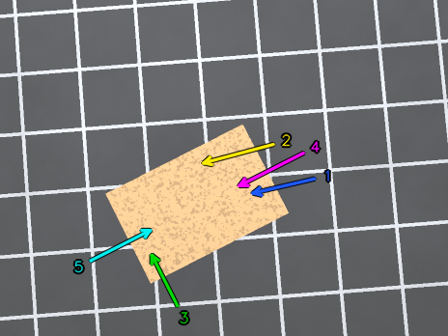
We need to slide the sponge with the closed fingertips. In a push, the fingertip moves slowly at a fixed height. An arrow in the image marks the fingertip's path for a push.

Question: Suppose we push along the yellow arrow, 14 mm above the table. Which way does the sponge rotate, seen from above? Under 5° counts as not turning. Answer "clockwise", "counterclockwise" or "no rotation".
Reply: counterclockwise

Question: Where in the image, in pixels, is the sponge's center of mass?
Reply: [196, 205]

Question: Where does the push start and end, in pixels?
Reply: From [273, 144] to [203, 162]
